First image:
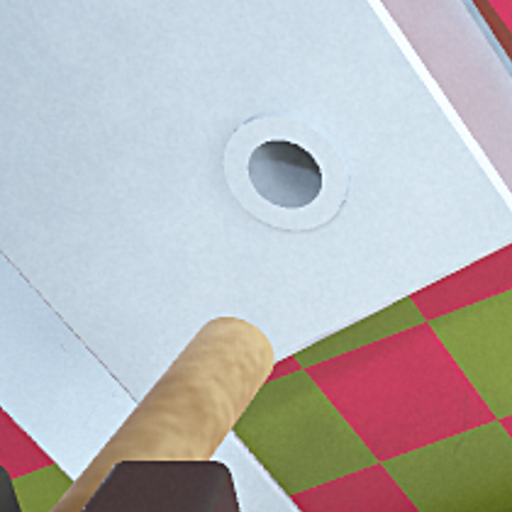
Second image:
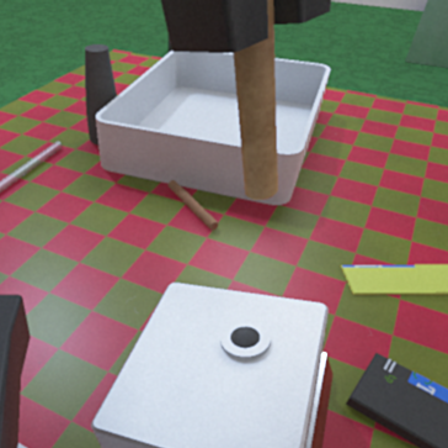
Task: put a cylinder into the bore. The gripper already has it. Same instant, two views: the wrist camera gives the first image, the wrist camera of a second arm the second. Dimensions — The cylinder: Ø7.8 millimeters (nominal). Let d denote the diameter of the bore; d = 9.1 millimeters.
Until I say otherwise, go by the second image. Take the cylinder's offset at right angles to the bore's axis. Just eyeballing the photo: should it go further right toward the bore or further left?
It should go further left.

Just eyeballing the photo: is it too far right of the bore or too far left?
It's too far right.

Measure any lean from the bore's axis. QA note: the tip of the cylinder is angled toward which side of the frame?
Right

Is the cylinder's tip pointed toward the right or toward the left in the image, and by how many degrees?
Toward the right, 2.6°

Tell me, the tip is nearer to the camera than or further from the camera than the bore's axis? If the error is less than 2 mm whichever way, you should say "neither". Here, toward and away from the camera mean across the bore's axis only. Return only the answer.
Further

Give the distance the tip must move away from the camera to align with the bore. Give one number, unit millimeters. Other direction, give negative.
-6

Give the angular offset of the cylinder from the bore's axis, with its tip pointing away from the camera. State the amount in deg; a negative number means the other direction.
1.1

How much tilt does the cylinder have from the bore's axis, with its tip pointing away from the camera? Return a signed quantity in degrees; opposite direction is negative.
1.1
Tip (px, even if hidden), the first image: (237, 348)
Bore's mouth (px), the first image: (285, 174)
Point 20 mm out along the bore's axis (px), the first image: (235, 243)
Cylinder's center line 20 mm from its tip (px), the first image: (158, 452)
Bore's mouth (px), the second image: (245, 336)
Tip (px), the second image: (261, 192)
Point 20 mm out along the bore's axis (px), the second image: (243, 287)
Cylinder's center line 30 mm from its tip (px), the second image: (253, 56)
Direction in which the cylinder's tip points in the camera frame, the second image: [0.21, 0.71, 0.67]
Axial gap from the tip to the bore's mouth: 45 mm
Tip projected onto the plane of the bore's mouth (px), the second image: (262, 322)
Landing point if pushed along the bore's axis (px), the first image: (348, 173)
